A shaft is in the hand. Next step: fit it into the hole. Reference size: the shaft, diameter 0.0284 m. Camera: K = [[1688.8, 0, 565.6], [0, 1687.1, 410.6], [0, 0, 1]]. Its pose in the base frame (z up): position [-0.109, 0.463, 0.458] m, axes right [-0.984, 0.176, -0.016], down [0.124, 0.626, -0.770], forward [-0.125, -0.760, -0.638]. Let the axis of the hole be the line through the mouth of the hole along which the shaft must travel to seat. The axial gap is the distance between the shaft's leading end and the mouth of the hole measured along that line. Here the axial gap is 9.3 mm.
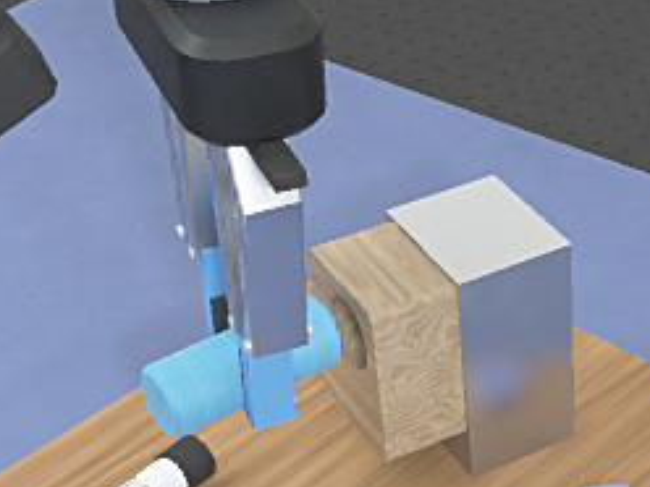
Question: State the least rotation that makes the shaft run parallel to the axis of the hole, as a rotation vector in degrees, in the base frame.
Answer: [0, 0, -7]
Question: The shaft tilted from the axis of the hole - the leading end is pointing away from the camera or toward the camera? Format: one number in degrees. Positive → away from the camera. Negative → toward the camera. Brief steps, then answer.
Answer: If it were straight, the shaft would be seen about 73° from end-on
It's seen about 67° from end-on
Its back end leans 73 - 67 = 6° toward the camera, so its leading end points away from the camera
Final answer: 6
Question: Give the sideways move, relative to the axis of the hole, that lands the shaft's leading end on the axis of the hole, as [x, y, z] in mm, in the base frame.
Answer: [-0.2, 0.5, -5.8]
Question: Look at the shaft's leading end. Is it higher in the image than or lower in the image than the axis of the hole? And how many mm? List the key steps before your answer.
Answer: Leading end at (324,327), hole at (349,332)
Gap along the axis ≈ 9.3 mm
Pushed straight in, it lands at (347,319)
Its miss has a component of 12.9 px up in the image
Scale that way ≈ 2.65 px/mm
Offset = 12.9 / 2.65 = 4.9 mm
Final answer: Higher, 4.9 mm
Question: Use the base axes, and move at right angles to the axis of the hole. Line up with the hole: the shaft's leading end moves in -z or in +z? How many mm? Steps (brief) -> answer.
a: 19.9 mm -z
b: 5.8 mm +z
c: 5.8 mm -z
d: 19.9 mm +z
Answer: Move down in the image ≈ 4.9 mm, along [-0.23, 0.58, -0.78]
Move away from the camera ≈ 3.2 mm, along [0.29, -0.73, -0.62]
z: 4.9 × -0.78 + 3.2 × -0.62 = -5.8 mm
Final answer: c
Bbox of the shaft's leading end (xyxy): [306, 298, 342, 357]
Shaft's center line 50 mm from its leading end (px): (207,381)
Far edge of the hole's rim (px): (338,336)
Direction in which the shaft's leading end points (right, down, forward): [0.78, -0.41, 0.48]
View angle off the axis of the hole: 73 degrees
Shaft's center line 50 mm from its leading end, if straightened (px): (199,372)
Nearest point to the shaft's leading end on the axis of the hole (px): (326,340)
